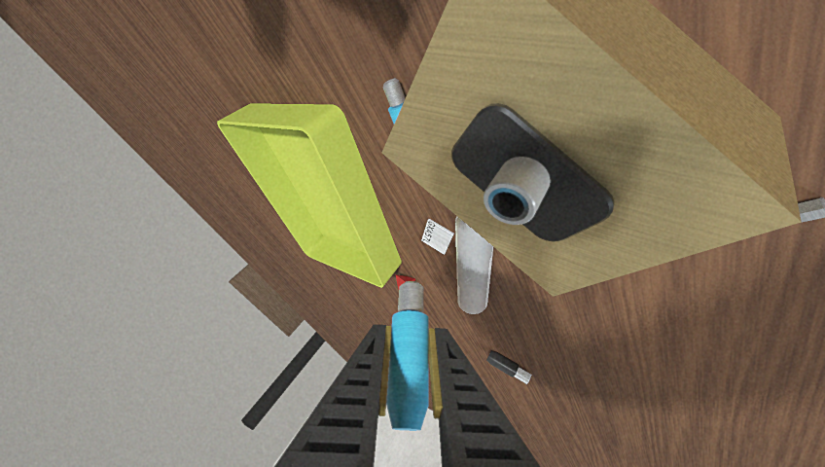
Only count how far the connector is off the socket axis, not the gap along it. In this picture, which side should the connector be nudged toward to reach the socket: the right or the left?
It should be nudged toward the right.

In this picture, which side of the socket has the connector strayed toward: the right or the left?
It has strayed toward the left.

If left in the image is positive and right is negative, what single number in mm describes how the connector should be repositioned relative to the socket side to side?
-12.5 mm

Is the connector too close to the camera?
No.

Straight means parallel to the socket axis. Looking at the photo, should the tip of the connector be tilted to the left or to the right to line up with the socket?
To the right.

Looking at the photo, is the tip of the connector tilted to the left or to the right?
To the left.
